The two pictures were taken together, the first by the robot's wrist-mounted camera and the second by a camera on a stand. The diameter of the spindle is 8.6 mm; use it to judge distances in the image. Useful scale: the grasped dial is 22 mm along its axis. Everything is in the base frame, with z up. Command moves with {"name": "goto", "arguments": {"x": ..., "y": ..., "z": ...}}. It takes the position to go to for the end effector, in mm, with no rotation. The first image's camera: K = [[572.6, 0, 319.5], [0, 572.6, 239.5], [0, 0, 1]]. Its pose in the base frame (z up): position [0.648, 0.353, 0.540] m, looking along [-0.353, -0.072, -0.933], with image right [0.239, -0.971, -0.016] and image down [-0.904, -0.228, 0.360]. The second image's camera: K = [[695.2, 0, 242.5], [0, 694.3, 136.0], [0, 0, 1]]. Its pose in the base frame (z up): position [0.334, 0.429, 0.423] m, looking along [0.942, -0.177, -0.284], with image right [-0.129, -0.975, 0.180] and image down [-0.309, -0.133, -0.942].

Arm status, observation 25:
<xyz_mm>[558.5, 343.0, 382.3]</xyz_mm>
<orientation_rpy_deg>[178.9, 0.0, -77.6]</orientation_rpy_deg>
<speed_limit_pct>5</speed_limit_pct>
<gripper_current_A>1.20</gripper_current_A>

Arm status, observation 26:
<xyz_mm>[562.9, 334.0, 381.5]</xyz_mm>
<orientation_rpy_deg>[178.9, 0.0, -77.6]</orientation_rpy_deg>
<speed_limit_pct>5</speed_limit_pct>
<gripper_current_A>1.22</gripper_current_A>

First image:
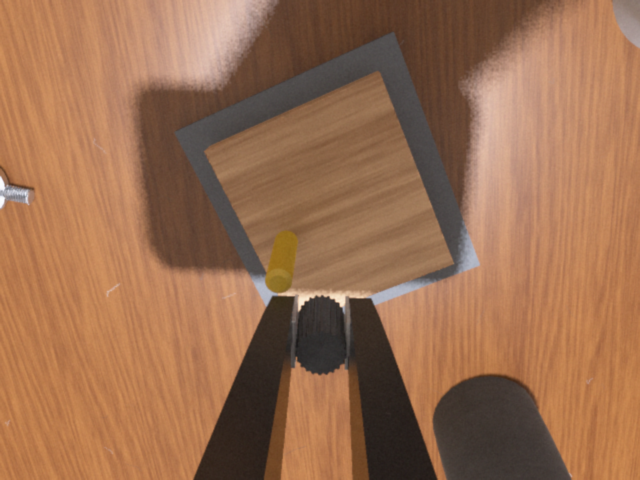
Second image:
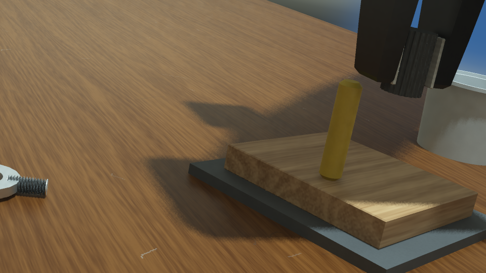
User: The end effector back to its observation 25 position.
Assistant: {"name": "goto", "arguments": {"x": 558.5, "y": 343.0, "z": 382.3}}
